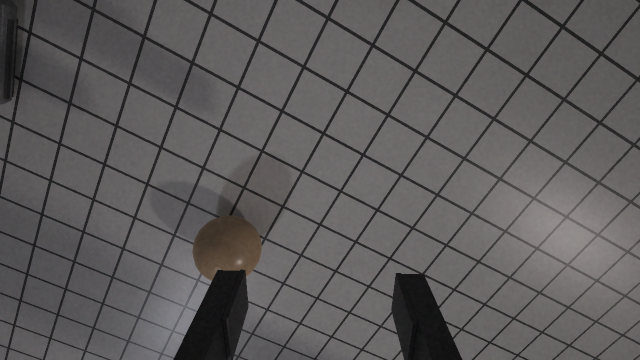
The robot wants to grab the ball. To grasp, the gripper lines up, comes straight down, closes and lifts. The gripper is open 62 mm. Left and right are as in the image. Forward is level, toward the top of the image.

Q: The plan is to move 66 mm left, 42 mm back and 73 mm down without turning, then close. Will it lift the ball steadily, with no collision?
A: Yes.

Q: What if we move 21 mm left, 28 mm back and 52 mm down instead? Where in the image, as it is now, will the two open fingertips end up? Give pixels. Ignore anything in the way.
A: (236, 267) and (338, 269)

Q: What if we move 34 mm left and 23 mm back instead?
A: (176, 329) and (313, 332)
